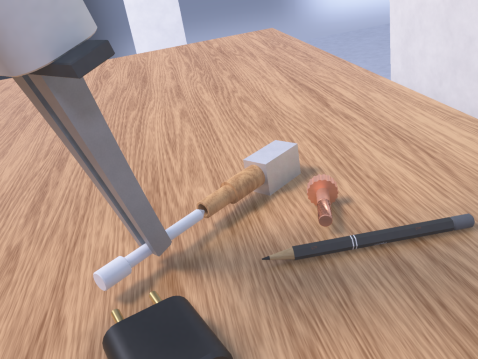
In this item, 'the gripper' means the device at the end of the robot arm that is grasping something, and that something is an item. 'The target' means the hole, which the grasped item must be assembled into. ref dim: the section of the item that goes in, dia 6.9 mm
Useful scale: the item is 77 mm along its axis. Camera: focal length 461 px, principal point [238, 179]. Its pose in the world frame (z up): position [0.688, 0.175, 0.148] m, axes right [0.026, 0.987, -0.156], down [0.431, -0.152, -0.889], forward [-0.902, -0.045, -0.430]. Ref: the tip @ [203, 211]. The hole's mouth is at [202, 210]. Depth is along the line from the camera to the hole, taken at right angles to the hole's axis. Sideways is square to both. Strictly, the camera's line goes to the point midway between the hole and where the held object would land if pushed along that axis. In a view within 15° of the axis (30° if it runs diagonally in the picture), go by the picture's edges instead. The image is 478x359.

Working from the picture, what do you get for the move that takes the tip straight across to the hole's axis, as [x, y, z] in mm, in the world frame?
[-0.5, -0.6, 0.4]
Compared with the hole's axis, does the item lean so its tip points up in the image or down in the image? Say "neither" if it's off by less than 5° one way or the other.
neither
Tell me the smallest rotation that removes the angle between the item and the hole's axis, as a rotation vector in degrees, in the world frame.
[0, 0, -2]
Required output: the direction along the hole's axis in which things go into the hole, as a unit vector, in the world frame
[-0.73, 0.68, 0.00]
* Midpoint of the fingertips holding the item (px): [157, 246]
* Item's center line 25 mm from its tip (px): [174, 231]
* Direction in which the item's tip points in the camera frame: [0.63, -0.42, 0.65]
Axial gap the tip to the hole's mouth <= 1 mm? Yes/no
Yes
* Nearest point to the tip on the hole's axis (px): [202, 210]
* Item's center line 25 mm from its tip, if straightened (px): [173, 231]
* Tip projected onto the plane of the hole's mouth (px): [203, 211]
